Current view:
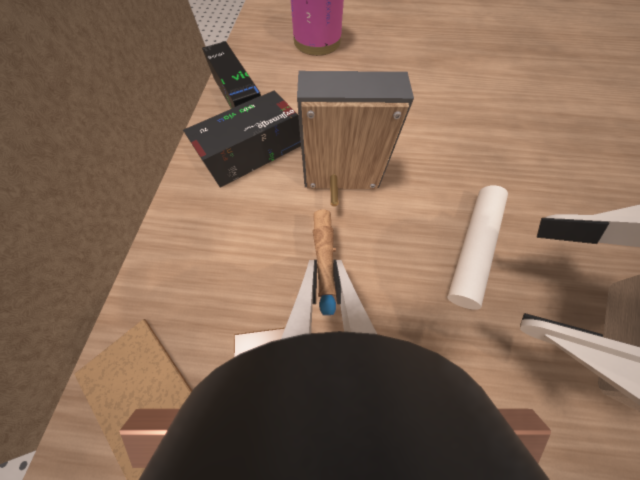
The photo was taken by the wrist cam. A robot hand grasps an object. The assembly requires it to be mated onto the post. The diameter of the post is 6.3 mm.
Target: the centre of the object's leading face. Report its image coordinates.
(322, 213)
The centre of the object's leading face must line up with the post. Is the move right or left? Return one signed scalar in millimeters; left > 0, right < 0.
-10
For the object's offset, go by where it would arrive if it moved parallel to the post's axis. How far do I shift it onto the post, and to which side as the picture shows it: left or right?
10 mm to the right
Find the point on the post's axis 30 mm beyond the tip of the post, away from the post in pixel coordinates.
(335, 239)
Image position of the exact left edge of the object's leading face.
(313, 214)
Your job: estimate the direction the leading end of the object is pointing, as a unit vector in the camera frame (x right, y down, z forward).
[-0.05, -0.91, 0.40]
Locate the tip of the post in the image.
(334, 205)
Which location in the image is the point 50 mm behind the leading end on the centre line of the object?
(326, 278)
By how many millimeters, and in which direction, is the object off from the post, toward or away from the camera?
6 mm toward the camera
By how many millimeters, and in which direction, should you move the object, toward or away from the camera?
6 mm away from the camera
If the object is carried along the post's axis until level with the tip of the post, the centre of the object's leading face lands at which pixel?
(322, 201)
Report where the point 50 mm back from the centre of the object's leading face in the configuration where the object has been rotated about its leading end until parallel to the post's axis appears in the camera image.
(322, 278)
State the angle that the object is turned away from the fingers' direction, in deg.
49 deg
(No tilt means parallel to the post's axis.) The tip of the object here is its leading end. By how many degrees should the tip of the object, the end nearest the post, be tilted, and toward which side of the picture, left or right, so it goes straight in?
3° to the right
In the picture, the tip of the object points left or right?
left
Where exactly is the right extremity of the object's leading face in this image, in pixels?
(330, 213)
